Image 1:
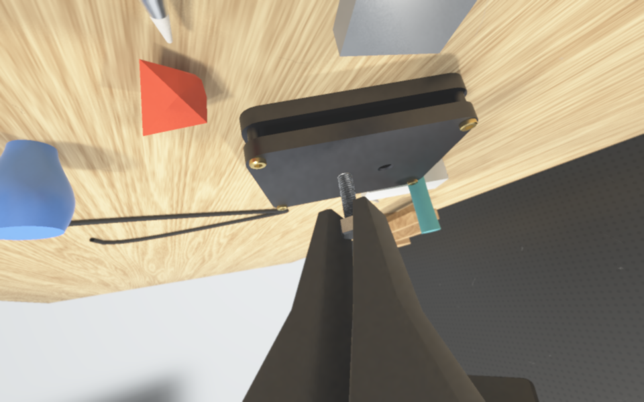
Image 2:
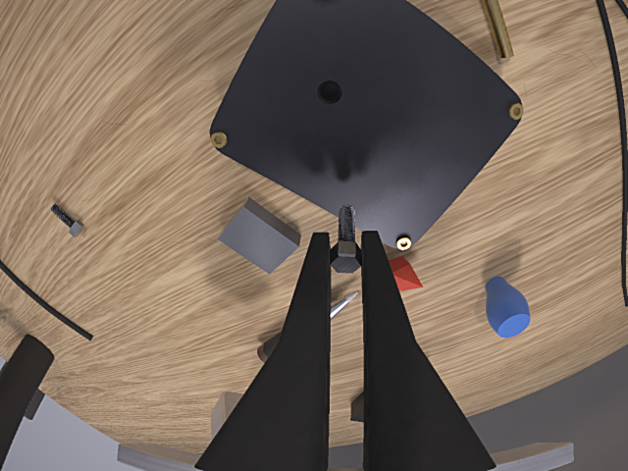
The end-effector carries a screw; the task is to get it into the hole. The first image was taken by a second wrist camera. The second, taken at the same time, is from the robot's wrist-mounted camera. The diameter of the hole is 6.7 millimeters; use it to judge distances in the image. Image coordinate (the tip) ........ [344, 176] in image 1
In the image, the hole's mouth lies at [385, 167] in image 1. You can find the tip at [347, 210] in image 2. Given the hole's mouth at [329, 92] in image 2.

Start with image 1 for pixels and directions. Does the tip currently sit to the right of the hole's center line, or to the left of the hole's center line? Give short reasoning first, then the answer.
Tip at [344, 176], hole at [385, 167]
Gap along the axis ≈ 11.2 mm
Pushed straight in, it lands at [338, 151]
Its miss has a component of 40.4 px to the left
Scale that way ≈ 2.15 px/mm
Offset = 40.4 / 2.15 = 18.8 mm
So: Left

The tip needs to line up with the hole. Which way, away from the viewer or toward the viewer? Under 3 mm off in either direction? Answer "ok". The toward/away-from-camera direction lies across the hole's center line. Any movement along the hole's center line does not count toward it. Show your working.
Tip at [344, 176], hole at [385, 167]
Gap along the axis ≈ 11.2 mm
Pushed straight in, it lands at [338, 151]
Its miss has a component of 27.8 px toward the viewer
Scale that way ≈ 0.76 px/mm
Offset = 27.8 / 0.76 = 36.6 mm
So: Away

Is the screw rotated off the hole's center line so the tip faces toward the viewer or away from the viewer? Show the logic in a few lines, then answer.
Tip at [344, 176]
20 mm back along its center line: [352, 221]
If it were straight, that would be at [355, 223]
The difference has a component of 1.9 px toward the viewer
At about 0.48 px/mm, that's 1.9 / 0.48 = 4.0 mm
Its back end leans asin(4.0 / 20) = 12° that way, so its tip points away from the viewer
So: Away

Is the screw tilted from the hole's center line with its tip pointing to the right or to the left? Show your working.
Tip at [344, 176]
20 mm back along its center line: [352, 221]
If it were straight, that would be at [355, 223]
The difference has a component of 1.8 px to the left
At about 2.62 px/mm, that's 1.8 / 2.62 = 0.7 mm
Its back end leans asin(0.7 / 20) = 2° that way, so its tip points to the right
So: Right
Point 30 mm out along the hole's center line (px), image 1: [400, 222]
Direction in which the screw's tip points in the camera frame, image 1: [-0.11, -0.89, 0.43]
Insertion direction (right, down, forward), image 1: [-0.20, -0.95, 0.26]
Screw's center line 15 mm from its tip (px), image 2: [346, 240]
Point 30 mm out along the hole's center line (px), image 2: [327, 111]
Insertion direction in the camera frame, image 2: [0.07, -0.56, 0.83]
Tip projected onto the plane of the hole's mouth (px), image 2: [346, 196]

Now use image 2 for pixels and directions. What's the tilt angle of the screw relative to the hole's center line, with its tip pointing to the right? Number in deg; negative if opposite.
2

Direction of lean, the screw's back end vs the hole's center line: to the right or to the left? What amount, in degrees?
2° left
